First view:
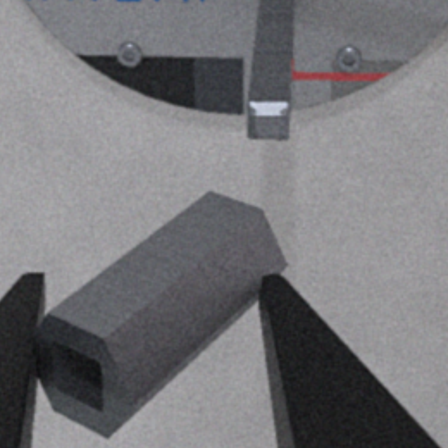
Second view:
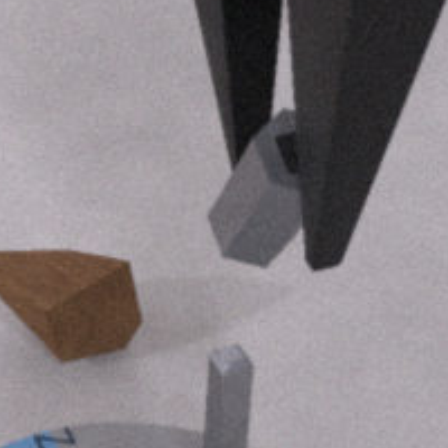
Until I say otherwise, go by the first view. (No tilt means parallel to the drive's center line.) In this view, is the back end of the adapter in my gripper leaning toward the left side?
Yes
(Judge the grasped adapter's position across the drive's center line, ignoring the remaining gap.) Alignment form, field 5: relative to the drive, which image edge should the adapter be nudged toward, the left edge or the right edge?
Right edge
